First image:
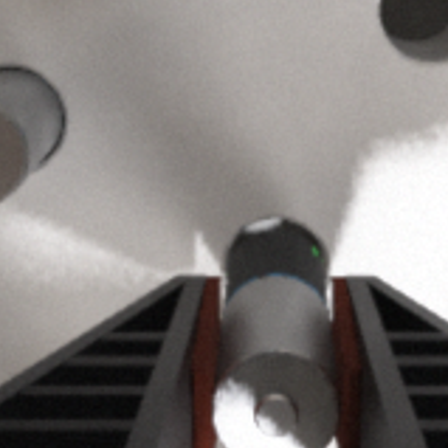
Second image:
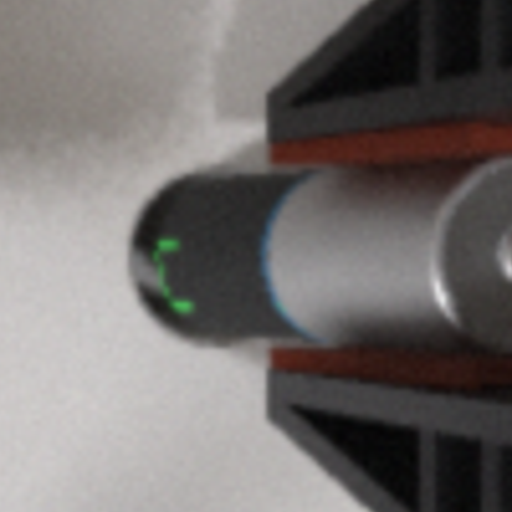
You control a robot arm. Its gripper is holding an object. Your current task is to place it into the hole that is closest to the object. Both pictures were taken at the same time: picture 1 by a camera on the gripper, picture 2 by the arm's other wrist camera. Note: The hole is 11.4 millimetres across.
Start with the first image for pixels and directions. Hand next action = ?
It's lined up and straight, so slide it straight in.

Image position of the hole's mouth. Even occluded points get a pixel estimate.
(276, 269)

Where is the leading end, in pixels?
(276, 275)

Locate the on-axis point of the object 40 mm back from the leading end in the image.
(276, 395)

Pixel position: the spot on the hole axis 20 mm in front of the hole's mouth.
(276, 320)

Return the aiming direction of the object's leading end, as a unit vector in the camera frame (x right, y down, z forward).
[0.00, -0.21, 0.98]

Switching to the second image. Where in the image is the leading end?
(231, 255)

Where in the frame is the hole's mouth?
(215, 255)

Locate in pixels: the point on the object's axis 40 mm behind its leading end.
(493, 256)

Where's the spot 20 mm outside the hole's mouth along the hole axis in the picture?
(328, 255)

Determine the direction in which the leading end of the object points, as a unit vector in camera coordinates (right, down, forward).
[-0.40, 0.00, 0.92]

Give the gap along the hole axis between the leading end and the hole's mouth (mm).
2.8 mm

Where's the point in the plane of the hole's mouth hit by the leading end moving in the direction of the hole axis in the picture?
(216, 255)

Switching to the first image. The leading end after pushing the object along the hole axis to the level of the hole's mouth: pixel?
(276, 269)
